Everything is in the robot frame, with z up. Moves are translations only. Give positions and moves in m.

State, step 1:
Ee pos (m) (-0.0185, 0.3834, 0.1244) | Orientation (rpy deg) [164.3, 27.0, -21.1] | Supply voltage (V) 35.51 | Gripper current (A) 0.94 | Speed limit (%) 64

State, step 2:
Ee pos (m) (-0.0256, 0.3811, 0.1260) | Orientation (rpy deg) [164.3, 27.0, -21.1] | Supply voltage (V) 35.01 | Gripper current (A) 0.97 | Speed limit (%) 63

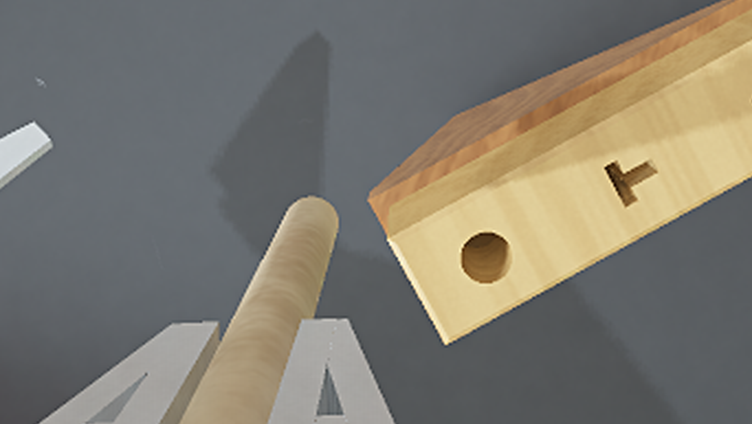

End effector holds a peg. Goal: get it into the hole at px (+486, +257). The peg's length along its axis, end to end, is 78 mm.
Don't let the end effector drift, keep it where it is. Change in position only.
(0.0000, 0.0000, 0.0000)
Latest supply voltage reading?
35.01 V
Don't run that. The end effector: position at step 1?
(-0.0185, 0.3834, 0.1244)
